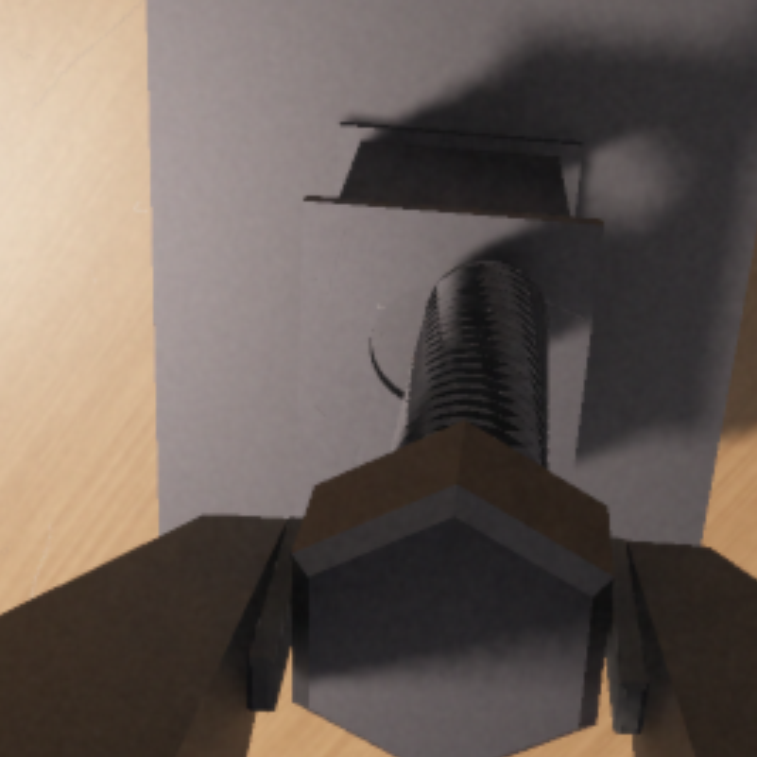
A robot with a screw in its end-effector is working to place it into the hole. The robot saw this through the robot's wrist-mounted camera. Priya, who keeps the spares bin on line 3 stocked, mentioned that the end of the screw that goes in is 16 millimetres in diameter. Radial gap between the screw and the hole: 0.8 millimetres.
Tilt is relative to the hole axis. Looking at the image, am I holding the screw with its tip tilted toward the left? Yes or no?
No
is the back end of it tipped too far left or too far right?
left
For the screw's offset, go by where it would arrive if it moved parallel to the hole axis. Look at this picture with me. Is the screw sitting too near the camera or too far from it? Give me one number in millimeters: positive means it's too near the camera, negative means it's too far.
+6.0 mm
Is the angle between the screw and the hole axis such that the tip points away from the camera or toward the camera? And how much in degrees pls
Toward, 1 degree
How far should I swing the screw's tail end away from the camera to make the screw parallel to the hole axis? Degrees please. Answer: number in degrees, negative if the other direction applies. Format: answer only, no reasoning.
-1
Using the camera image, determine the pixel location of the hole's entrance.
(436, 348)
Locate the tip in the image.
(486, 315)
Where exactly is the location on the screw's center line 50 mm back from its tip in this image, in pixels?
(462, 518)
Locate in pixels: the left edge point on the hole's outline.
(369, 345)
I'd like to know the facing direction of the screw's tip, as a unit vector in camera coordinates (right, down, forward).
[0.04, -0.42, 0.91]
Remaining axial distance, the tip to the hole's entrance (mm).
2.1 mm
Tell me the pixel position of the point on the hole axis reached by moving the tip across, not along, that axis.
(435, 355)
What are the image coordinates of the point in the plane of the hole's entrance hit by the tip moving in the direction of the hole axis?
(486, 309)
